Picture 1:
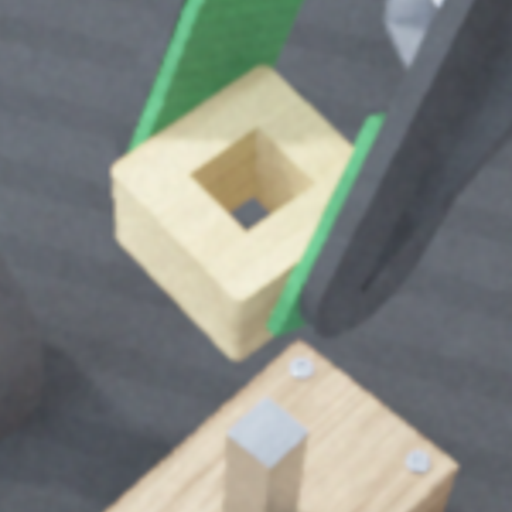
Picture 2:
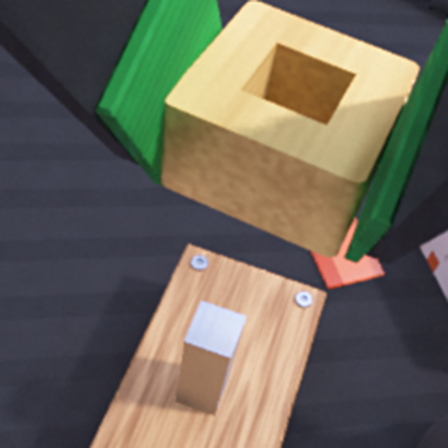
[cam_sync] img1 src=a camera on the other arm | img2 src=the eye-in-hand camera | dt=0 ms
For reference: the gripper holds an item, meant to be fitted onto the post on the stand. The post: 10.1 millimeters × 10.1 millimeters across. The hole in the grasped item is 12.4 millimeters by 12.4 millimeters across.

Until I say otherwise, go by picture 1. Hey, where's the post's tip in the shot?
(267, 431)
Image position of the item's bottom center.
(248, 246)
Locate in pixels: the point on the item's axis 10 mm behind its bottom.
(250, 205)
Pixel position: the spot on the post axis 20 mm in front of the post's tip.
(274, 367)
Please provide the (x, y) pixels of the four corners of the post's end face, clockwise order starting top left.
(226, 432), (266, 396), (309, 431), (269, 467)
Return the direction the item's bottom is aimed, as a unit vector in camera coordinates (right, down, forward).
[0.03, 0.35, 0.94]
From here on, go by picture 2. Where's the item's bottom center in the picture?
(281, 162)
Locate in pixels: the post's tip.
(215, 328)
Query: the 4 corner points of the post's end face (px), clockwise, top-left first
(201, 300), (246, 316), (230, 357), (184, 341)
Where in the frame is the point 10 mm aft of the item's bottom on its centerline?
(293, 114)
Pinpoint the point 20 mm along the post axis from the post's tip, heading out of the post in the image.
(226, 278)
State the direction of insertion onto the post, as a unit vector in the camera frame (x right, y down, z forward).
[-0.18, 0.59, 0.78]
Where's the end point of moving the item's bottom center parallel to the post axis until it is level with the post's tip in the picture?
(239, 320)
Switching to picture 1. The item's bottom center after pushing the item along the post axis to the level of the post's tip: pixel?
(236, 430)
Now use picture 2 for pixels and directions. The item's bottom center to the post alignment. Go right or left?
Left
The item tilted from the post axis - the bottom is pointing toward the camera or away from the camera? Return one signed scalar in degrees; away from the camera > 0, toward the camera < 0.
-3
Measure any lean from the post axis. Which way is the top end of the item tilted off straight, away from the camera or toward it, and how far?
Away from the camera, 3 degrees
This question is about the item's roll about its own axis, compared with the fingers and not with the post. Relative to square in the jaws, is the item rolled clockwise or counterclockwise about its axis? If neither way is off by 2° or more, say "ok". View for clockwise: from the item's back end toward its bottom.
Clockwise
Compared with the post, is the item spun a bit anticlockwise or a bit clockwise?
clockwise
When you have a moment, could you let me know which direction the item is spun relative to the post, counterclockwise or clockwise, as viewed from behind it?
Clockwise
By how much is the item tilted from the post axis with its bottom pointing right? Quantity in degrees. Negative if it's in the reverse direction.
1
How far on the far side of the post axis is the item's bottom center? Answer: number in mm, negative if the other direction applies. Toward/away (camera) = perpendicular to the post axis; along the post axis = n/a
3.1
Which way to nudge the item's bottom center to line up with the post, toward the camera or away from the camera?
Toward
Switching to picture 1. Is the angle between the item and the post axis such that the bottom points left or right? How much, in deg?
0°
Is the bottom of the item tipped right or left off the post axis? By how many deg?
0°
